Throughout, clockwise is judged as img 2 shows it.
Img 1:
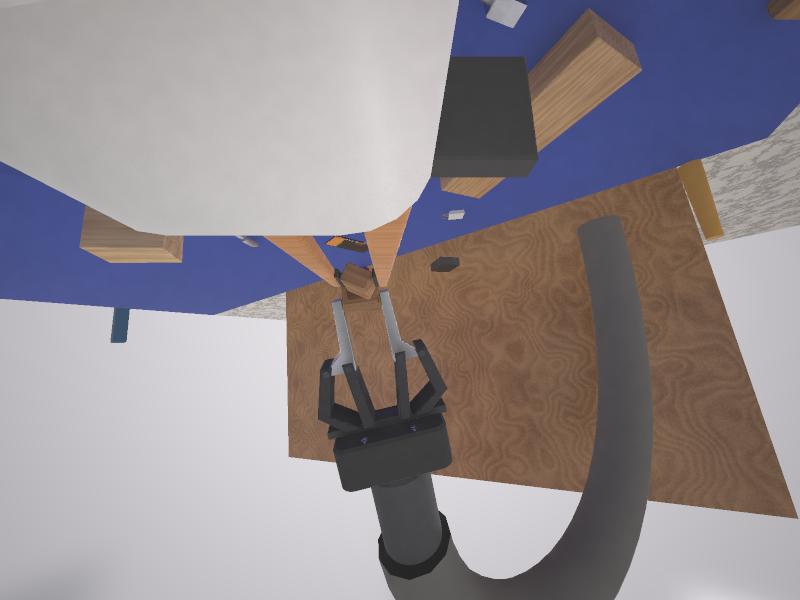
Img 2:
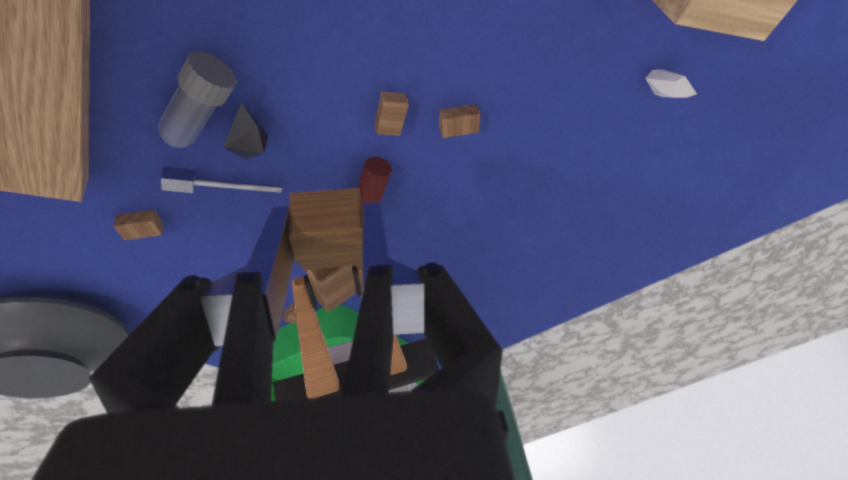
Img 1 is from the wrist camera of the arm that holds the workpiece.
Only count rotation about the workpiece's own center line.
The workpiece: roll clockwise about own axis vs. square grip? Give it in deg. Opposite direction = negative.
-24
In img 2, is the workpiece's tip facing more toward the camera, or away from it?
toward
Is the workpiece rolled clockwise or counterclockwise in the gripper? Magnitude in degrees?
counterclockwise, 24°
